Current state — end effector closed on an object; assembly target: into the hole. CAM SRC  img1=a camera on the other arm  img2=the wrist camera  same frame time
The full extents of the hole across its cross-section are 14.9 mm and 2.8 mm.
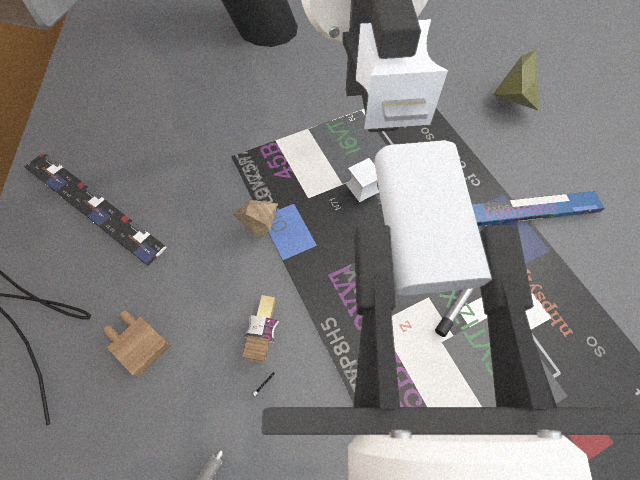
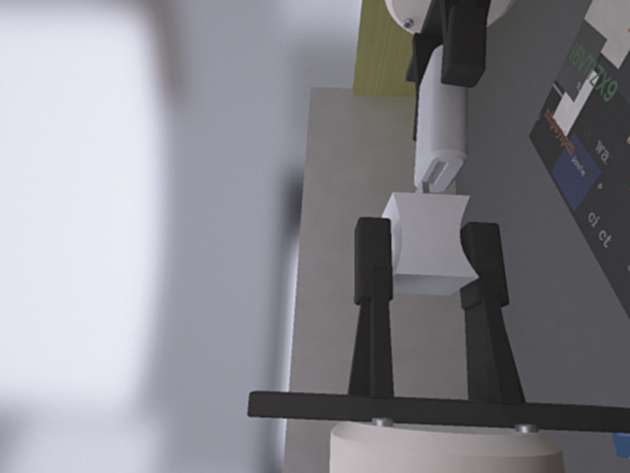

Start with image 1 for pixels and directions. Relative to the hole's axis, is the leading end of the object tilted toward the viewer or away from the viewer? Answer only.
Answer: toward

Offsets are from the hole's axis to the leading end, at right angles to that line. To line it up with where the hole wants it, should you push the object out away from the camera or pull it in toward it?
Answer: Push out

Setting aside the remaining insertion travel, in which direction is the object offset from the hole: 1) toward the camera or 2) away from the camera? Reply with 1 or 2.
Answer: 1

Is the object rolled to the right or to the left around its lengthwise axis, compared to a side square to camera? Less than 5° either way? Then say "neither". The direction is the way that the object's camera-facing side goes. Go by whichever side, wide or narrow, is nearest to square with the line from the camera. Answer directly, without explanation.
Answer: right

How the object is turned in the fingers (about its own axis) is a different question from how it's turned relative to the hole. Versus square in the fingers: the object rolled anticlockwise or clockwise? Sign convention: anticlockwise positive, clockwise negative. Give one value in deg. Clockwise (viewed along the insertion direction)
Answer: 0
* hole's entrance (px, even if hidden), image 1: (411, 149)
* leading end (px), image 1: (406, 117)
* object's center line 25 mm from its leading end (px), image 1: (394, 66)
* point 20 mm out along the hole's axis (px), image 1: (401, 102)
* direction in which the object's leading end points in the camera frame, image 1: [0.08, 0.88, -0.46]
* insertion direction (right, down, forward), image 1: [0.10, 0.93, -0.37]
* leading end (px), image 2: (419, 191)
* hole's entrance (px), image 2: (436, 173)
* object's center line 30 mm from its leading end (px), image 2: (424, 277)
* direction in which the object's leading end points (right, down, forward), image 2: [0.04, -0.94, 0.35]
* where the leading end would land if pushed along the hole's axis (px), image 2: (420, 169)
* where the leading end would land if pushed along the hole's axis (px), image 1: (411, 139)

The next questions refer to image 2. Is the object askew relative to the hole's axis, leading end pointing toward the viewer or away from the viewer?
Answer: toward

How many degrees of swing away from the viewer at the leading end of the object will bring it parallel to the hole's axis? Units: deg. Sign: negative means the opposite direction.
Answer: +3

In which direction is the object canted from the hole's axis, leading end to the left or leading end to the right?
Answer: left

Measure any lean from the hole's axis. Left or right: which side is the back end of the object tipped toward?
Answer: Right
